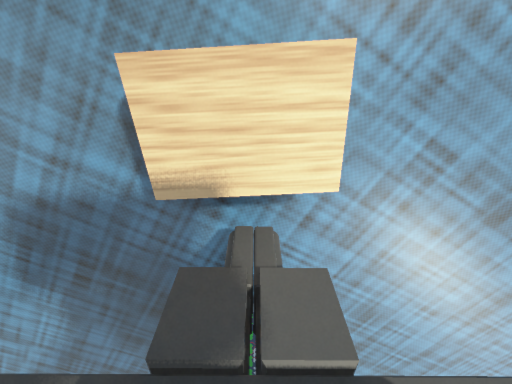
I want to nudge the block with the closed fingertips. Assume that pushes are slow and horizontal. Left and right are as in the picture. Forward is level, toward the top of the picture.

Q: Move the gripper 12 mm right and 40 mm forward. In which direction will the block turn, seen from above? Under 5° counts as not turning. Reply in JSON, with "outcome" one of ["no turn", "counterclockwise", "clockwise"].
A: {"outcome": "counterclockwise"}

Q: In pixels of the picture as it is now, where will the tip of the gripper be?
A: [293, 147]

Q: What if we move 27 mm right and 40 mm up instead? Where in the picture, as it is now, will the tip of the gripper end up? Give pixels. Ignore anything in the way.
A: [367, 363]

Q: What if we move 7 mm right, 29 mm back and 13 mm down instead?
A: [268, 277]
